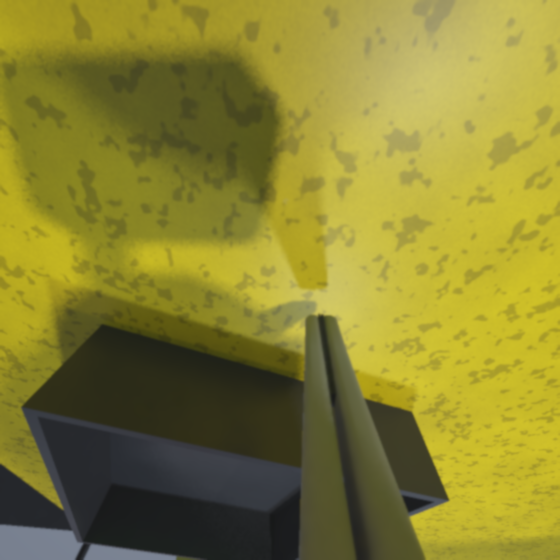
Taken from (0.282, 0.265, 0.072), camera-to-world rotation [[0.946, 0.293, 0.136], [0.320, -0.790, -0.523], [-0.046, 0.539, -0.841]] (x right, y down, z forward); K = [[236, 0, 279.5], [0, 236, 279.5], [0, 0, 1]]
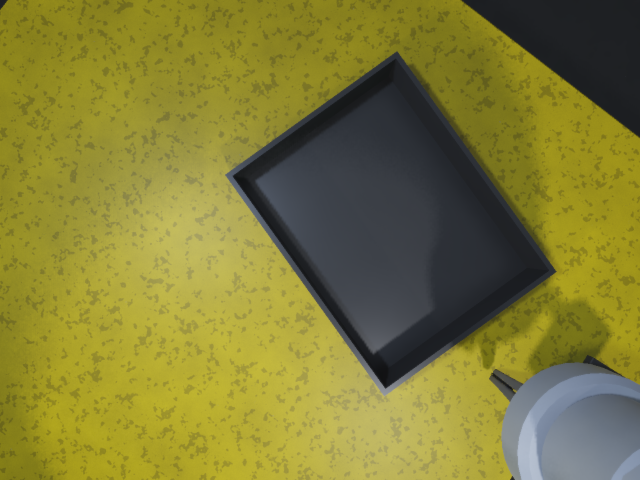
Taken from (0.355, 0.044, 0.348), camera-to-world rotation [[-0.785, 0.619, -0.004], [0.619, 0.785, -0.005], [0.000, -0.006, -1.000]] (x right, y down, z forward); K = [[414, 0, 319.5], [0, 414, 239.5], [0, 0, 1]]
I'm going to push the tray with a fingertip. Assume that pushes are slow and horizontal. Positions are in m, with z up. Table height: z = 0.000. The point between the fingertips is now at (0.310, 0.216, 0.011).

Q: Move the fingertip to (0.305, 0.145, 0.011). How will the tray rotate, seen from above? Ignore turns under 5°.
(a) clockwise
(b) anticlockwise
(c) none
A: c

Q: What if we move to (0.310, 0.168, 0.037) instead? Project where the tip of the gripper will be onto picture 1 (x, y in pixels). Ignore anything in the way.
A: (272, 464)

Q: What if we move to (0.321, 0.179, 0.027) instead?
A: (309, 426)
